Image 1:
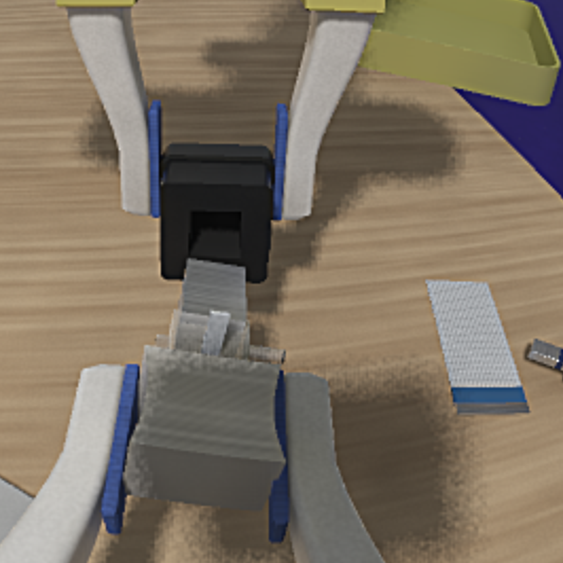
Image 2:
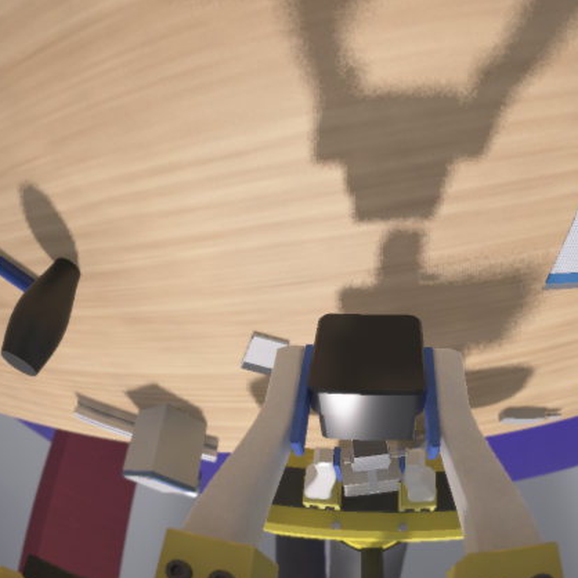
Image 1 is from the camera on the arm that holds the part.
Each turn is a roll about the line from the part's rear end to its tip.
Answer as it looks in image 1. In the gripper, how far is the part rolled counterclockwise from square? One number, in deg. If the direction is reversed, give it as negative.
-9
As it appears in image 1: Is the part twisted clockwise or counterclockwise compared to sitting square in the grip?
clockwise
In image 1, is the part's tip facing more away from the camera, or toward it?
away
